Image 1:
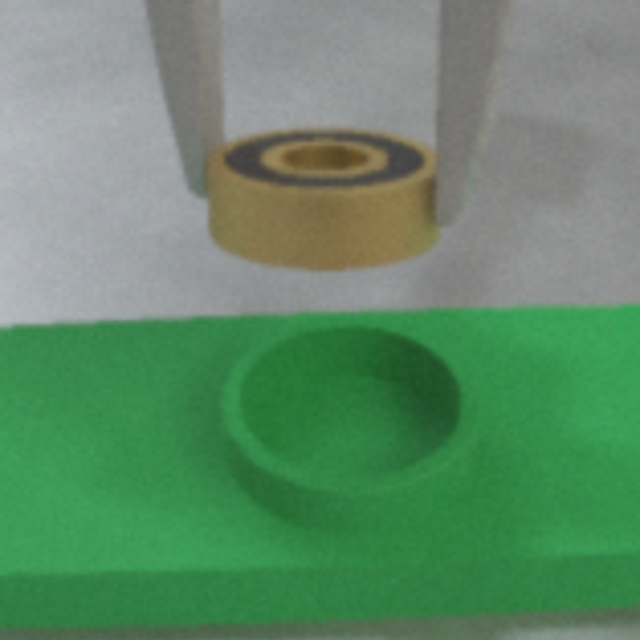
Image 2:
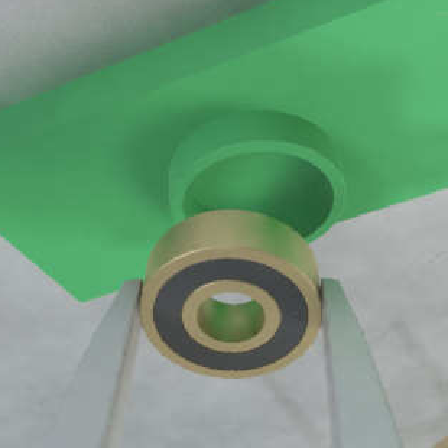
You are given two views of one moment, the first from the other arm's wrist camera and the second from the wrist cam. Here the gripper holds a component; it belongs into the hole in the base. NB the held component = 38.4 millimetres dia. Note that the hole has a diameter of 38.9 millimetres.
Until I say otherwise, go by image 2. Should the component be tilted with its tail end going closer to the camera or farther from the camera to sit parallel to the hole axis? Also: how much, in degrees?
14 degrees farther
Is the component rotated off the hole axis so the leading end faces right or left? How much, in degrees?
4 degrees right
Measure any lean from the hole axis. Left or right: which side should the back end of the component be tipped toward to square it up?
Right
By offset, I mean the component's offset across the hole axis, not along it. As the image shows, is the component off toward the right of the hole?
No
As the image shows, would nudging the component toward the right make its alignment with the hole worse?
No
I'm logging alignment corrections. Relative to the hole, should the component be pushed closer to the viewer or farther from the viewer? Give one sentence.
It should be pushed farther from the viewer.
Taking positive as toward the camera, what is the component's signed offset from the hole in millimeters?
+8.7 mm
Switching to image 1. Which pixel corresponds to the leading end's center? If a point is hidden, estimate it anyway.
[324, 228]
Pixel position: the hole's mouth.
[350, 396]
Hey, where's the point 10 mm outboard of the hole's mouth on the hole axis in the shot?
[351, 353]
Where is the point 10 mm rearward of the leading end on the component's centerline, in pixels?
[324, 171]
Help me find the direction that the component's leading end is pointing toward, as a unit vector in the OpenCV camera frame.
[0.03, 0.86, 0.50]
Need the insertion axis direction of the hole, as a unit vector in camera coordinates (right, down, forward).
[0.05, 0.70, 0.71]
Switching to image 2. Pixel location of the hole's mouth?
[258, 205]
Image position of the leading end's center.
[233, 279]
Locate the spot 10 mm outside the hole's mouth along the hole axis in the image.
[261, 236]
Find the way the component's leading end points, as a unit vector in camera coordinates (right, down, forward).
[-0.01, -0.63, 0.77]
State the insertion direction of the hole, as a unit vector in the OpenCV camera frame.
[-0.09, -0.80, 0.59]
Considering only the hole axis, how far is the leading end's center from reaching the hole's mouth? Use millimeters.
28.5 mm
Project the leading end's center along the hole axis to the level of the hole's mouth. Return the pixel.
[227, 185]
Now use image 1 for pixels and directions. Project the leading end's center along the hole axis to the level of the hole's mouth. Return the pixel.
[325, 357]
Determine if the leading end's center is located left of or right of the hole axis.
left
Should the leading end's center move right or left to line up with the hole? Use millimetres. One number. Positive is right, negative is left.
4.6
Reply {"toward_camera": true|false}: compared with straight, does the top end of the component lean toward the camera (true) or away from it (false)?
{"toward_camera": false}
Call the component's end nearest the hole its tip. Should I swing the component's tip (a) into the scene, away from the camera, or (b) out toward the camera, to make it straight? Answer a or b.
a
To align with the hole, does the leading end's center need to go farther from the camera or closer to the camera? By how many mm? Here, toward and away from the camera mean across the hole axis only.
10.4 mm closer
